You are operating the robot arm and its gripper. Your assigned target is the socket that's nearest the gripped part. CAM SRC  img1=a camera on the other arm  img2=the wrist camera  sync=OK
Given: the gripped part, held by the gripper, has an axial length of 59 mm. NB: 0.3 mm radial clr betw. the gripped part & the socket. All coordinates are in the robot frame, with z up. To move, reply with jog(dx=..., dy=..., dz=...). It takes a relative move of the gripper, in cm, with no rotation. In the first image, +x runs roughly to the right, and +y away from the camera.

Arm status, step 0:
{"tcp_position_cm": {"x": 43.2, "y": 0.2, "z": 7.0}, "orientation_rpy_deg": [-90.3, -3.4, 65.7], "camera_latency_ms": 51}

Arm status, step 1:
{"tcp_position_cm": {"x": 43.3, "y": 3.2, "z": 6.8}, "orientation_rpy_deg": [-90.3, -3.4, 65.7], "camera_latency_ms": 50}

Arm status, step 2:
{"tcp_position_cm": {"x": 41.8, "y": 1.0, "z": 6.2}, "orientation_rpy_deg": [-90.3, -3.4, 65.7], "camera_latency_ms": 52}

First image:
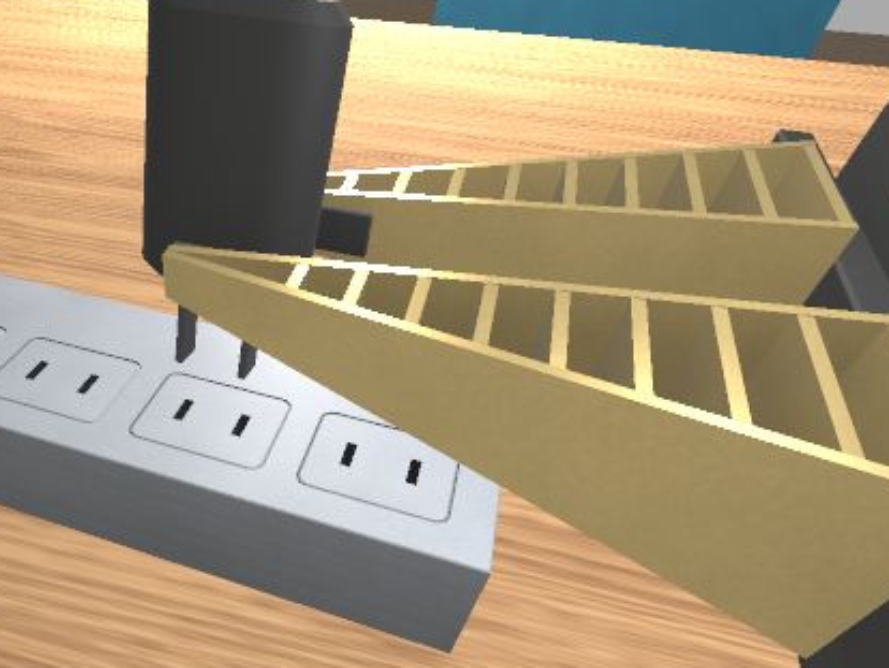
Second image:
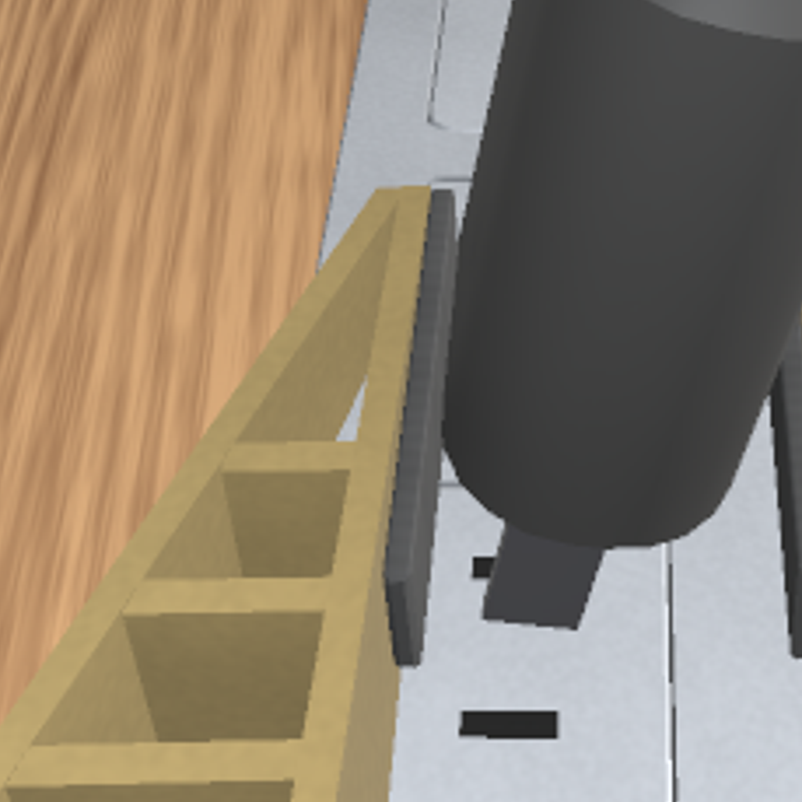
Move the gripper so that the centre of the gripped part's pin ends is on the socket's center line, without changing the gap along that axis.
jog(dx=0.0, dy=-0.1, dz=0.0)

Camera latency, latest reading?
52 ms

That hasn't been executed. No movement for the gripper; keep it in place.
jog(dx=0.0, dy=0.0, dz=0.0)

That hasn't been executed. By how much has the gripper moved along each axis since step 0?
{"x": -1.4, "y": 0.8, "z": -0.8}
